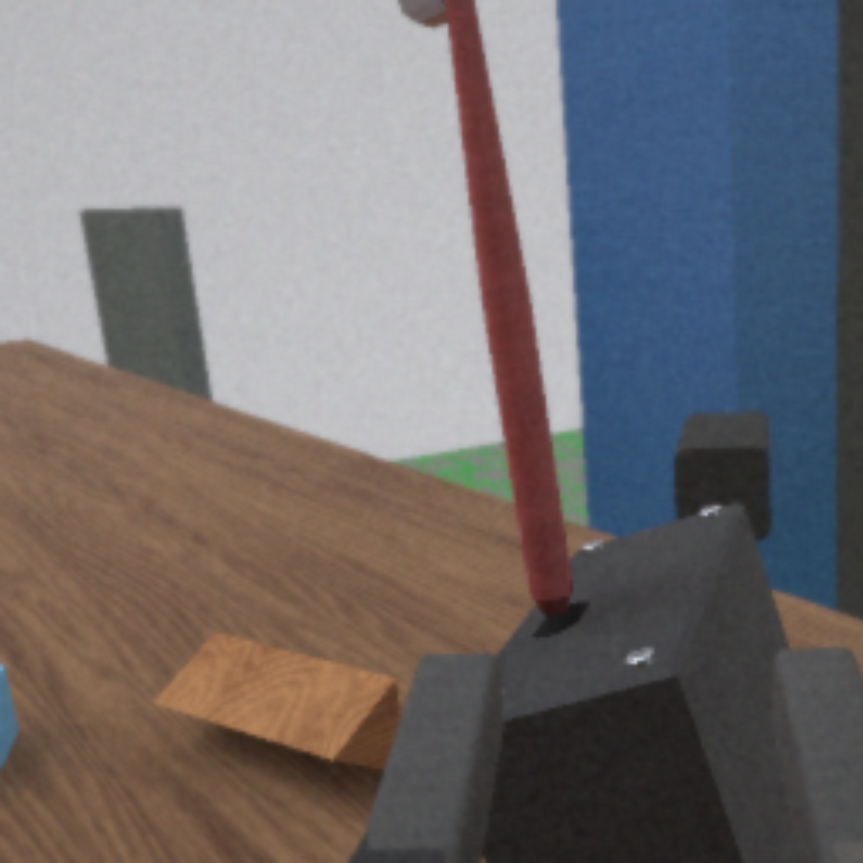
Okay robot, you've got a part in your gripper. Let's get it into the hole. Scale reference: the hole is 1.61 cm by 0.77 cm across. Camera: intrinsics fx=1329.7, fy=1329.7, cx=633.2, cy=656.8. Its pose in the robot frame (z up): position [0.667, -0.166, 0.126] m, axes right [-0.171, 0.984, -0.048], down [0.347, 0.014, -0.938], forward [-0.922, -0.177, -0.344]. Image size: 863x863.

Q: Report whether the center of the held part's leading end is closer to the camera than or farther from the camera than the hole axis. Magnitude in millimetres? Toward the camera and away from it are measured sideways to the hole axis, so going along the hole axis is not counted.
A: Can't tell exactly from this view: somewhere between 4.0 mm closer and 6.0 mm farther. I'd look again from closer, or from another side.

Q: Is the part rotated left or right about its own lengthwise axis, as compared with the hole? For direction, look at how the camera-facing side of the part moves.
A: right

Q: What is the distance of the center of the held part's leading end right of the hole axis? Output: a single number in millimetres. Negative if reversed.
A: -0.6

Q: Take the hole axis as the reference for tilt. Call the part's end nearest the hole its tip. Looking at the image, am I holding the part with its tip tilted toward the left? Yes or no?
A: Yes

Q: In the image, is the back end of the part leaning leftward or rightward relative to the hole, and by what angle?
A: Rightward, 11°

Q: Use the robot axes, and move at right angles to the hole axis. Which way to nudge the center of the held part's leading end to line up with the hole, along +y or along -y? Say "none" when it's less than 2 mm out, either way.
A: none

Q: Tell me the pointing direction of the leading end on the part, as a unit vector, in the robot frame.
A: [-0.11, 0.05, -0.99]

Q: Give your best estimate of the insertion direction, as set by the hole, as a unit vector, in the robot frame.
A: [0.00, 0.28, -0.96]

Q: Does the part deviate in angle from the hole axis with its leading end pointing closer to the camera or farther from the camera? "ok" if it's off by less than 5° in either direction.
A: farther
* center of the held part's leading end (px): (552, 604)
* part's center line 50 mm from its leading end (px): (502, 281)
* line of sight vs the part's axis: 67°
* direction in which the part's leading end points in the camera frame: [0.11, 0.90, 0.43]
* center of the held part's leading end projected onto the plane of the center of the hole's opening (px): (559, 622)
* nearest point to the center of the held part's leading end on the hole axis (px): (555, 601)
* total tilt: 15°
